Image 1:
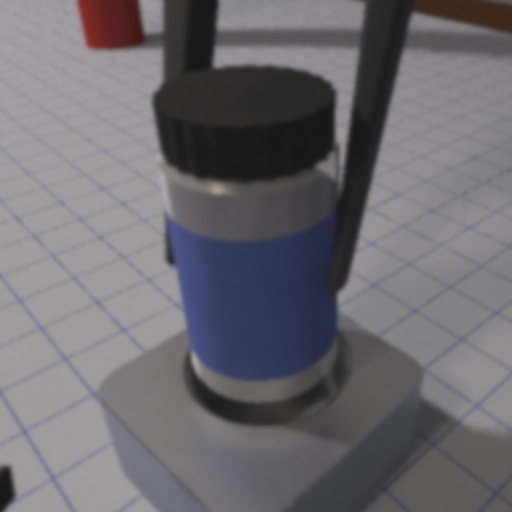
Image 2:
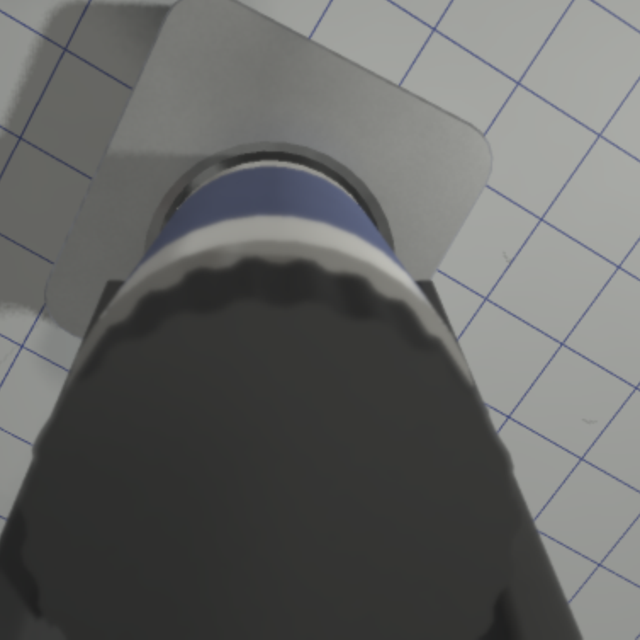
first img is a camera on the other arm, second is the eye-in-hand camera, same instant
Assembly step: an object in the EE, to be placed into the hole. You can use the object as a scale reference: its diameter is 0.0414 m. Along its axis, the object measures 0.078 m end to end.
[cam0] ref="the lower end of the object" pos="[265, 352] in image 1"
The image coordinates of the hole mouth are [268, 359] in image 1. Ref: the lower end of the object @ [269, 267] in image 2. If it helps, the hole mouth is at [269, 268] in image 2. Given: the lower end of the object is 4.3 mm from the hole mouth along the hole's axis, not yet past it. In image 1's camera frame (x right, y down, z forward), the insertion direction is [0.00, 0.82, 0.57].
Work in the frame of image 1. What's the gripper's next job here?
It's lined up and straight, so push it straight in.
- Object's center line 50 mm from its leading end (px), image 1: [254, 202]
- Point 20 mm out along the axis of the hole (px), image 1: [264, 307]
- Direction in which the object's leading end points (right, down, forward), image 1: [0.00, 0.82, 0.57]
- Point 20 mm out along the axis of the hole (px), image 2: [269, 301]
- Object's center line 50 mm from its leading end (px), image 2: [269, 383]
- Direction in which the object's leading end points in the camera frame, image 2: [0.00, -0.22, 0.98]
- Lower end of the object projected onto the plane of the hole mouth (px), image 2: [269, 261]
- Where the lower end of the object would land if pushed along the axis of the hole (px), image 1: [266, 362]
